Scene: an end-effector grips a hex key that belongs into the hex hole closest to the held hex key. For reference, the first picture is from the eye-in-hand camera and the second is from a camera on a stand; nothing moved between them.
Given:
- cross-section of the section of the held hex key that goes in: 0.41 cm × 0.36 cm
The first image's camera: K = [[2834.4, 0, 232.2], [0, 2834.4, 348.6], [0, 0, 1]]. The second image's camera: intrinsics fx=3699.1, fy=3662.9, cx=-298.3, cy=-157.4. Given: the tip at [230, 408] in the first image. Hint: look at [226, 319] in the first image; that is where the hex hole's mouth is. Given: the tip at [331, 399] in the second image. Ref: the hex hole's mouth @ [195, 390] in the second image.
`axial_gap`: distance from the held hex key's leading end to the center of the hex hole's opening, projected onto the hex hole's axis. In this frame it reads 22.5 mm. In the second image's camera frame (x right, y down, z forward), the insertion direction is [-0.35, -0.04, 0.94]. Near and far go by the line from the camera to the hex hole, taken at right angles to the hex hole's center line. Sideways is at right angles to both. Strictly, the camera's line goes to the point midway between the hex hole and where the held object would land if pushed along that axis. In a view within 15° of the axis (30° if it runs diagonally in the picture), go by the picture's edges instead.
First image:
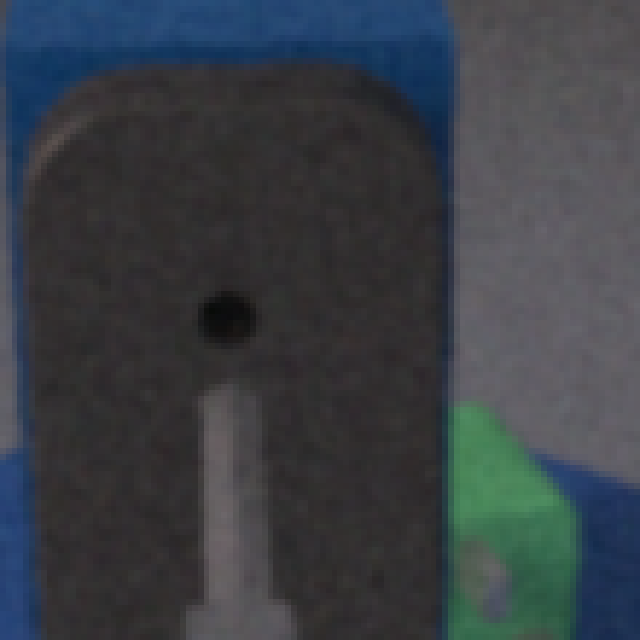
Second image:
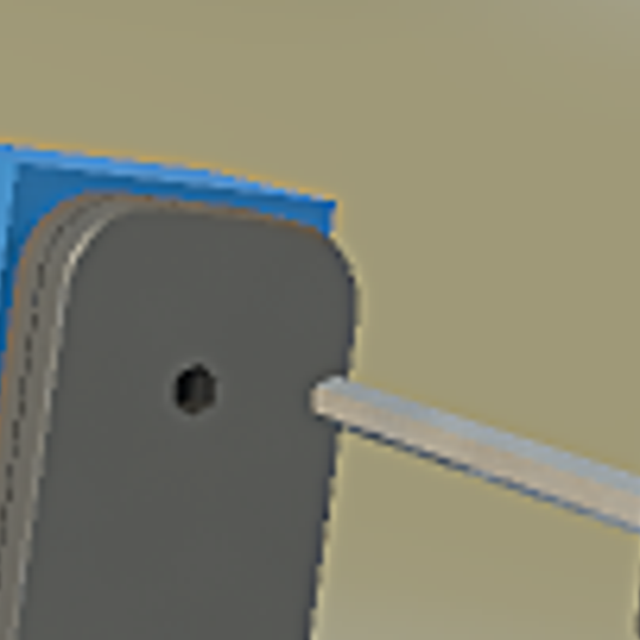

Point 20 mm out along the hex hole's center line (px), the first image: [231, 438]
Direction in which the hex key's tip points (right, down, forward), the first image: [-0.02, -0.39, 0.92]
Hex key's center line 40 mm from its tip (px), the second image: [616, 497]
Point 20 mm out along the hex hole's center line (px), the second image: [310, 432]
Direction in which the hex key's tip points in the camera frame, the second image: [-0.35, -0.04, 0.94]
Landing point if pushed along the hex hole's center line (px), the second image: [199, 354]
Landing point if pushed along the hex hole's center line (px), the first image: [224, 277]

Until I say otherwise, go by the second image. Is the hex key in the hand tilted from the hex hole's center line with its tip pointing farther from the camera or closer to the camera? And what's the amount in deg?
0°

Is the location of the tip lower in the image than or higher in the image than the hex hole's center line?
Higher

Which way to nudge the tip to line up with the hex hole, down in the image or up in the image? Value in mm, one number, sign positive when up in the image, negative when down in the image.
-3.1
